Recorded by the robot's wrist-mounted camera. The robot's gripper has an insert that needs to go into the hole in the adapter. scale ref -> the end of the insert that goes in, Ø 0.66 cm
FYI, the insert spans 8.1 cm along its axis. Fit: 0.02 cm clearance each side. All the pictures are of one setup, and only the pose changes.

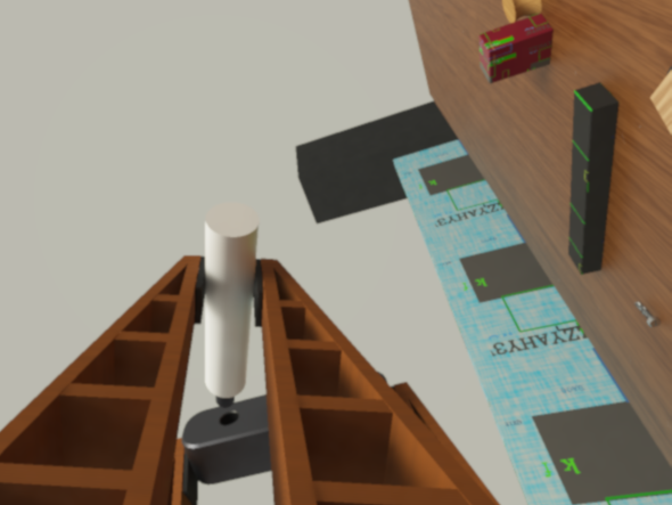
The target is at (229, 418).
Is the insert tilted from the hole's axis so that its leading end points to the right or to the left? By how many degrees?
left, 13°
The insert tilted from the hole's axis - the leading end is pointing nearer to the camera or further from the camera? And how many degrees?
further, 30°
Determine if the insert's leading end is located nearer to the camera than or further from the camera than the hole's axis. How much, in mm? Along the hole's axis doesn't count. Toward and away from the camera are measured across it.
nearer, 6 mm
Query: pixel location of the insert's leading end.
(224, 399)

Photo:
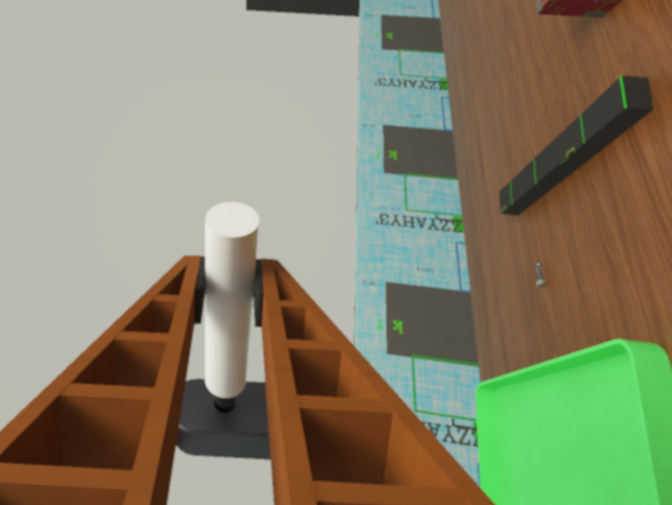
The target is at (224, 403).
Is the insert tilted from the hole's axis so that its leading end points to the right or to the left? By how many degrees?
0°
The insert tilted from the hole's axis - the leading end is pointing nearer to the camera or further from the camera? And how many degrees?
0°
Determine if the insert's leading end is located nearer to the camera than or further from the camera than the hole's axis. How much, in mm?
0 mm
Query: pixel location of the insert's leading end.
(224, 399)

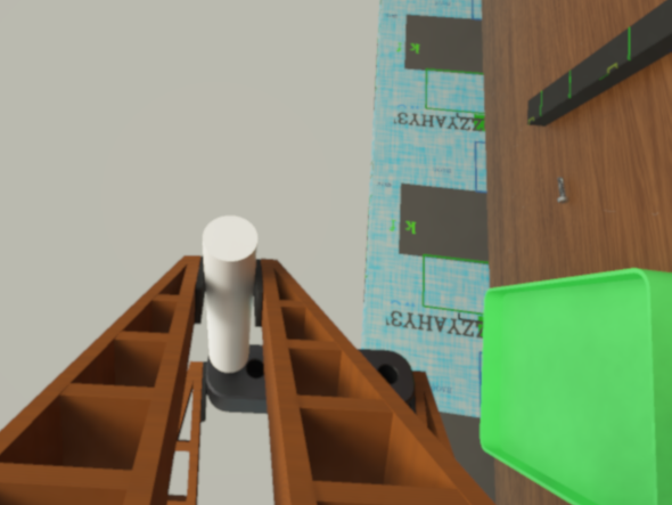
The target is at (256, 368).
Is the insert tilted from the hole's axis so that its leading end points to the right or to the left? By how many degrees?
0°
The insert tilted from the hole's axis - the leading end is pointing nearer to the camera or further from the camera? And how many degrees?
0°
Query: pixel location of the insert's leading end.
(228, 366)

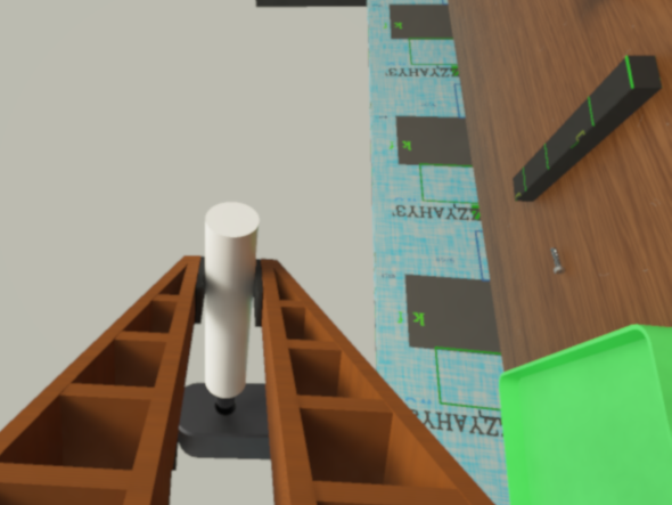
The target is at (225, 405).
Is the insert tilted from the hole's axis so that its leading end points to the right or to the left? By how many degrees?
left, 4°
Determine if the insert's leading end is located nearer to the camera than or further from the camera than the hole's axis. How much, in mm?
nearer, 1 mm
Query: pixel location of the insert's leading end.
(224, 399)

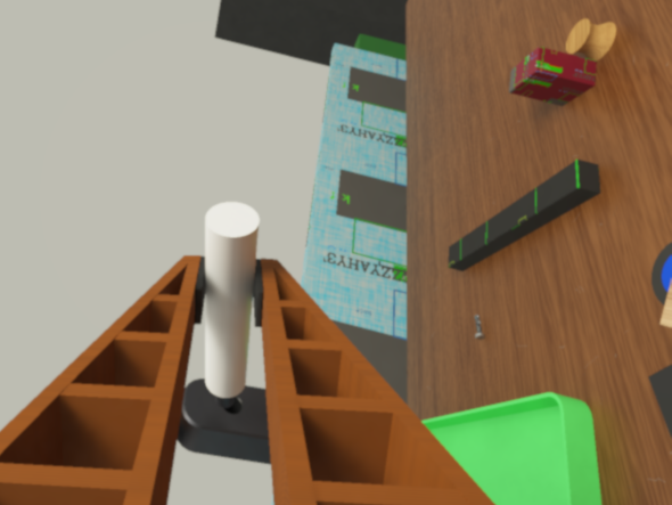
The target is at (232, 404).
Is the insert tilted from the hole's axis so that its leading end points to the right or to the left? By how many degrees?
right, 10°
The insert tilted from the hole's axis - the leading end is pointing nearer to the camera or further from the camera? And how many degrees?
further, 6°
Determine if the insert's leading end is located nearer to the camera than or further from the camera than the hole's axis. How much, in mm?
nearer, 6 mm
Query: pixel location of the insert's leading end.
(224, 399)

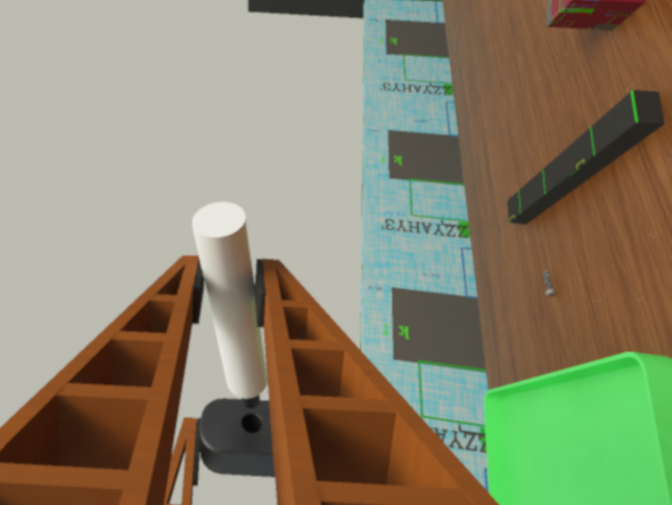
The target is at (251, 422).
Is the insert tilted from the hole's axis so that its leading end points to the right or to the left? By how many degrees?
right, 9°
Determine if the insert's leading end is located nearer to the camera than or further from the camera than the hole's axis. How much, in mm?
further, 2 mm
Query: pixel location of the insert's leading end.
(250, 400)

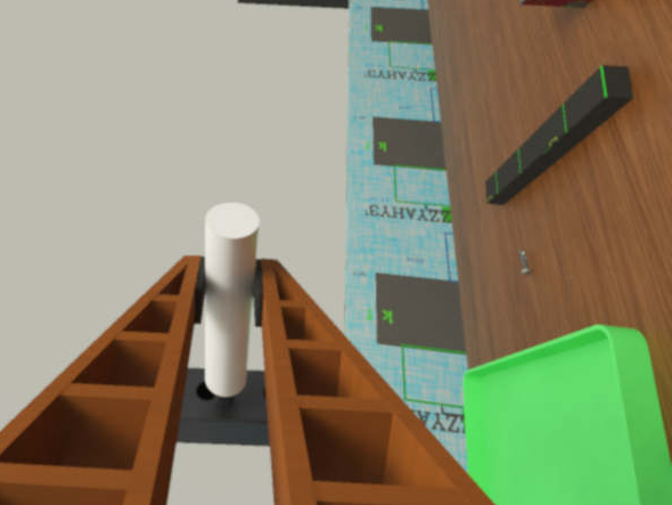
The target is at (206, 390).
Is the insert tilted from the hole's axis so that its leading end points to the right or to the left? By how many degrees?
0°
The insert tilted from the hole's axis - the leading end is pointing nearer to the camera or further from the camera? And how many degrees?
0°
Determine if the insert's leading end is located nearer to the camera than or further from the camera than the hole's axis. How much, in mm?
nearer, 3 mm
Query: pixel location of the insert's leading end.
(224, 397)

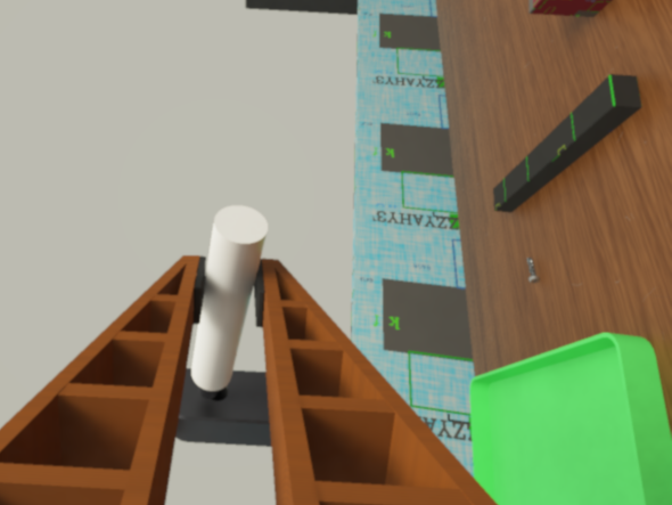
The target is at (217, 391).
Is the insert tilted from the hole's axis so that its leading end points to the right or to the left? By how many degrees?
left, 6°
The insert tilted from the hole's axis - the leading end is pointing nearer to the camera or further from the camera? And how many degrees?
further, 3°
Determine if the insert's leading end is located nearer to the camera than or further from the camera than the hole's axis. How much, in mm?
nearer, 3 mm
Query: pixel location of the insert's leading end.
(208, 390)
